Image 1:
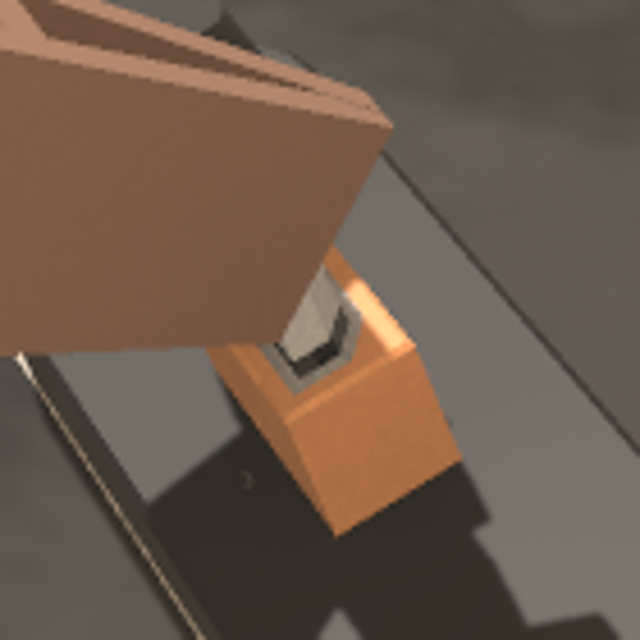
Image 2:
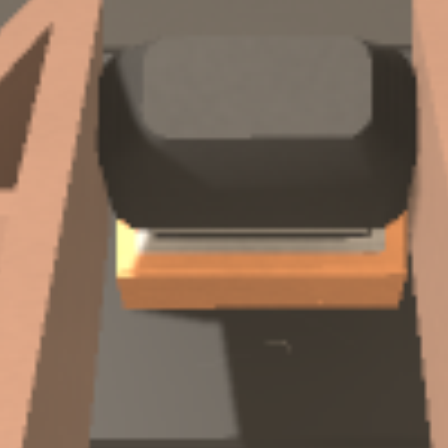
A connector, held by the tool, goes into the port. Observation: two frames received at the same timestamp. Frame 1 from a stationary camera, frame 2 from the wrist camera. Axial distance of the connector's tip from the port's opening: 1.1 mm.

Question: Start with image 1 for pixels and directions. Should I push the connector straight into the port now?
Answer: Yes. It's lined up and straight, so push it straight in.
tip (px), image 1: (276, 284)
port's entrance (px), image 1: (283, 295)
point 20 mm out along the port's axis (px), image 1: (188, 77)
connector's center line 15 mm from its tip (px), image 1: (205, 121)
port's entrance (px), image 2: (260, 202)
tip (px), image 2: (259, 200)
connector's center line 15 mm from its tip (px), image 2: (258, 141)
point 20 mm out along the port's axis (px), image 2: (260, 122)
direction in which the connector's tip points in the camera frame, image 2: [-0.01, 0.33, 0.94]
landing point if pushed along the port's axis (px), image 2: (259, 204)
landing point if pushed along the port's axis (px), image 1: (281, 295)
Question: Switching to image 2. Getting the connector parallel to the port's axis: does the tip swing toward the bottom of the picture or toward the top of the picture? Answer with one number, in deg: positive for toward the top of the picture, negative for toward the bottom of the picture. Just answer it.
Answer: 0.0
